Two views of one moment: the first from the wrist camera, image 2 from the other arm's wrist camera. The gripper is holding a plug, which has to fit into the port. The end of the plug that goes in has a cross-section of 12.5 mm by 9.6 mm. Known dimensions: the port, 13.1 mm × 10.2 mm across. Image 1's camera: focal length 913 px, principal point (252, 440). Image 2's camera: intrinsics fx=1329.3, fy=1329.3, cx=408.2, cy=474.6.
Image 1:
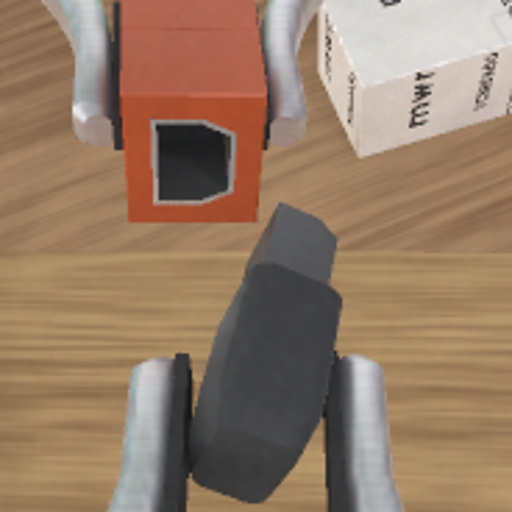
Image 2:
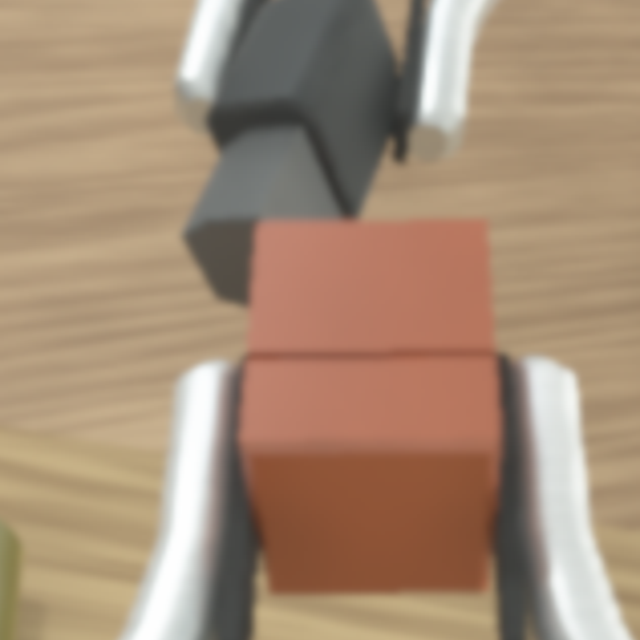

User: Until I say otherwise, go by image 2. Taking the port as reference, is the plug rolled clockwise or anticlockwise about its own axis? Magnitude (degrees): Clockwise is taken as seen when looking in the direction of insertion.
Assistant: 17 deg clockwise
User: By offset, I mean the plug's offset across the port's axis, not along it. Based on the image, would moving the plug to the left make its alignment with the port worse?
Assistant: Yes
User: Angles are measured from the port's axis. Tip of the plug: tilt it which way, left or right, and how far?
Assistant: 15° to the right
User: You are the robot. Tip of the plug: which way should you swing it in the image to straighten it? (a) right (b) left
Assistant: a
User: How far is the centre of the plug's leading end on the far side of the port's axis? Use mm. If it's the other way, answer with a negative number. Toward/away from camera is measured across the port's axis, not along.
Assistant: 7.0
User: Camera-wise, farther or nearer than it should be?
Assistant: Farther
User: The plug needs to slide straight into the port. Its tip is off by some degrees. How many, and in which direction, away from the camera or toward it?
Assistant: 2 degrees, away from the camera.
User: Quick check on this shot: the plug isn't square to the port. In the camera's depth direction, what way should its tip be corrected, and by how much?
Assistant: Toward the camera, 2°
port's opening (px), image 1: (193, 163)
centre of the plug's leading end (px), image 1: (294, 244)
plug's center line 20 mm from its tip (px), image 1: (269, 350)
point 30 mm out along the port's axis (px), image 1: (203, 322)
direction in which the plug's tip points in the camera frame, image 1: [0.18, -0.80, 0.57]
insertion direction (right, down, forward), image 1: [-0.08, -0.82, 0.57]
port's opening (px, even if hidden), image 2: (376, 307)
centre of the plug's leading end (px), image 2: (239, 267)
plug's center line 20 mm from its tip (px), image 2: (299, 136)
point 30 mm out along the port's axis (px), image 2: (377, 92)
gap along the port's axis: 10.5 mm
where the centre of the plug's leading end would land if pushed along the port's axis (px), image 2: (231, 349)
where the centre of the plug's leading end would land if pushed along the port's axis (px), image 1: (287, 194)
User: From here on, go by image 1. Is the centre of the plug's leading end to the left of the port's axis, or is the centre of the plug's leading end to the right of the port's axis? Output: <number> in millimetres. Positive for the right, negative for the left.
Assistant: 12.9
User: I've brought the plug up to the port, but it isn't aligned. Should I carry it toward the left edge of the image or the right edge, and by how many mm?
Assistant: The left edge, 12.9 mm
